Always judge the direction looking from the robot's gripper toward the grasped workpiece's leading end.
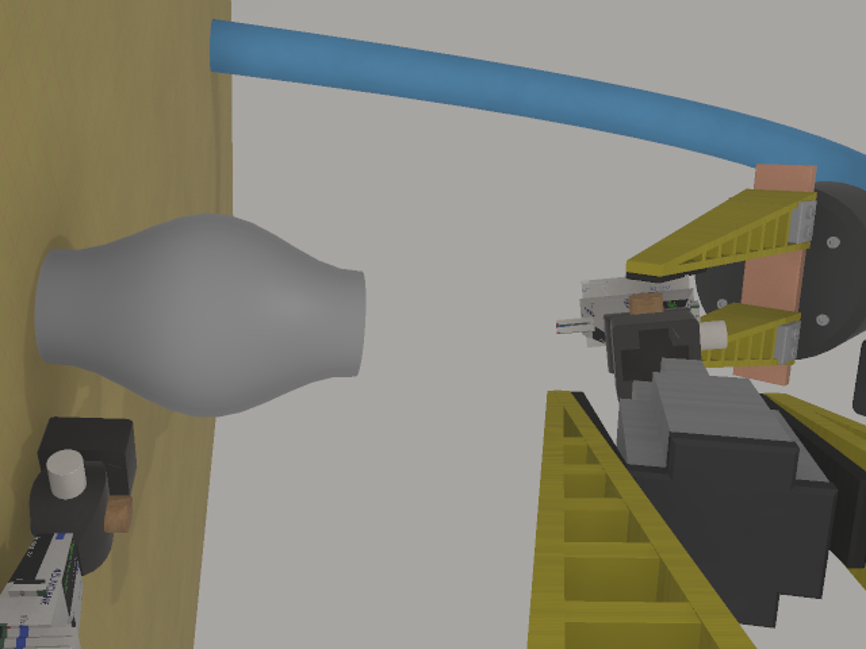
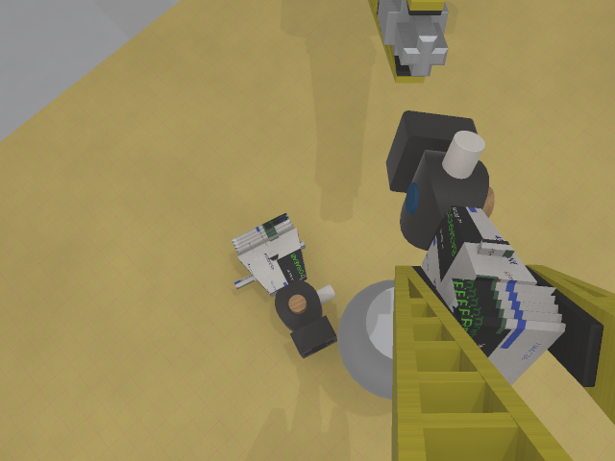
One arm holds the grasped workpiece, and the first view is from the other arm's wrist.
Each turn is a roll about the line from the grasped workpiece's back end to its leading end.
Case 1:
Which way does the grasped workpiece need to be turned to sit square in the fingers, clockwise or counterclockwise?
counterclockwise
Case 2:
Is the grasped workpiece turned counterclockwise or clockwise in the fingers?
clockwise
